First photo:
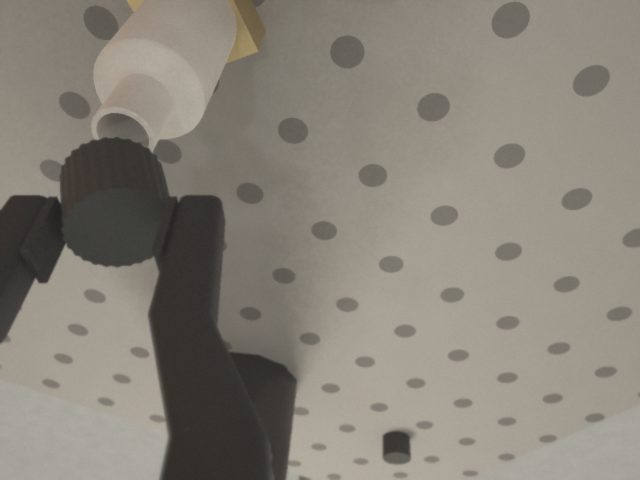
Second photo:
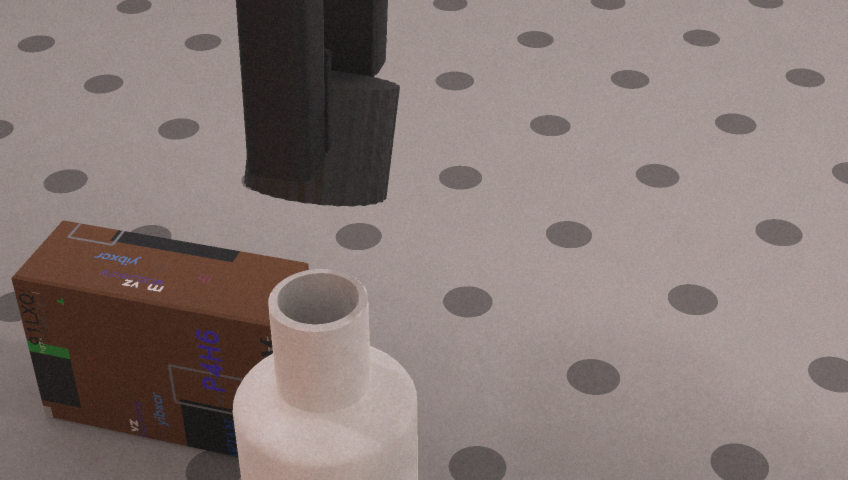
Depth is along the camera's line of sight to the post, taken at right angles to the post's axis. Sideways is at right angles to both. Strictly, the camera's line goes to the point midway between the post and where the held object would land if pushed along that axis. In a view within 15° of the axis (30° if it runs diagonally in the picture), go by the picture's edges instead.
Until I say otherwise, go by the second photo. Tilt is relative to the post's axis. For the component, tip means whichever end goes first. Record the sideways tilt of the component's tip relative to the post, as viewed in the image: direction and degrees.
Left, 10°

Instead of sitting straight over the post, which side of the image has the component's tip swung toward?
Left

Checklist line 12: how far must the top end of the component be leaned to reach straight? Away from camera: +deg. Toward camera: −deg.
-22°

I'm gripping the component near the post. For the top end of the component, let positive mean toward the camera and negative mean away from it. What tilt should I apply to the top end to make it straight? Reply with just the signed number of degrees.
22

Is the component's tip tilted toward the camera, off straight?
Yes.

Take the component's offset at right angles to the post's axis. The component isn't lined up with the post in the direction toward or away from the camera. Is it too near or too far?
Too far

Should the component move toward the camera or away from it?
toward

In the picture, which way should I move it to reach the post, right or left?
left

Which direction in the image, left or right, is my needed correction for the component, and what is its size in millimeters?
Left, 0.7 mm
